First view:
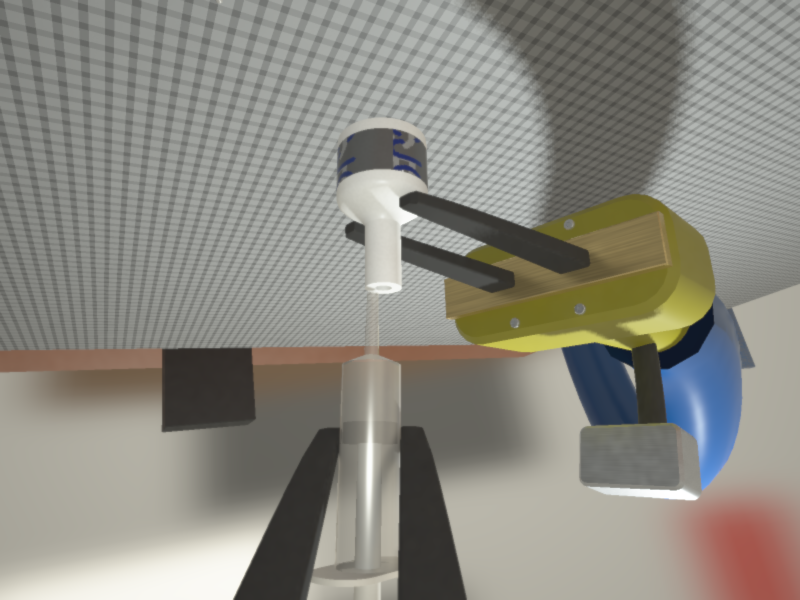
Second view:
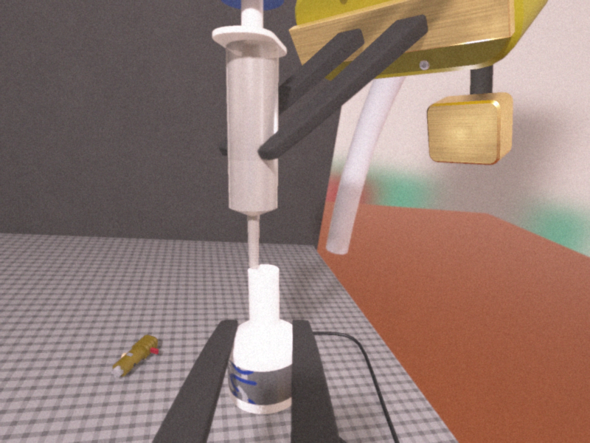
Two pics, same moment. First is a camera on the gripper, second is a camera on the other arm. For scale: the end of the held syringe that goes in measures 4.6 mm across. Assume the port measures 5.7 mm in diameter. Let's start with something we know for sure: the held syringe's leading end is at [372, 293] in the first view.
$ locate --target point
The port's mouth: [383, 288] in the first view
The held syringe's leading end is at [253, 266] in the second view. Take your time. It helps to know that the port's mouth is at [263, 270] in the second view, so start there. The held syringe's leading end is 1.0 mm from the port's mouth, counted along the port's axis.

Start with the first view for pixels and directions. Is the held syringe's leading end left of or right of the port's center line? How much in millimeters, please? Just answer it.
3.4 mm left
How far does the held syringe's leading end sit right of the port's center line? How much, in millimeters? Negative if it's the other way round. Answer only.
-3.4
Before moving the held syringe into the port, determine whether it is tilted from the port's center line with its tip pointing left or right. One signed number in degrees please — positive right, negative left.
1.2
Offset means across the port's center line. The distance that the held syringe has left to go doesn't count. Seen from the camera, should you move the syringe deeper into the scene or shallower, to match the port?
Shallower
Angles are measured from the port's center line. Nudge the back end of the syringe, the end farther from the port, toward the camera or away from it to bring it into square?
Away from it
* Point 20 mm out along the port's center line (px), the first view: [383, 348]
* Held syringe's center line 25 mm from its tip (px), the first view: [371, 368]
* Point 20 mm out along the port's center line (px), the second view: [262, 220]
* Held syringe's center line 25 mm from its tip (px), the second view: [253, 204]
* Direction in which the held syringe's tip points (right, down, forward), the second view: [-0.02, 0.98, 0.21]
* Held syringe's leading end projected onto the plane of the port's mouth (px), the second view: [253, 269]
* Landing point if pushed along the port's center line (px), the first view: [372, 290]
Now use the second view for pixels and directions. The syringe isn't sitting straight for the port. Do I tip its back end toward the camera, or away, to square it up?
Toward
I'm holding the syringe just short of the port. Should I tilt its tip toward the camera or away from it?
Away from the camera.
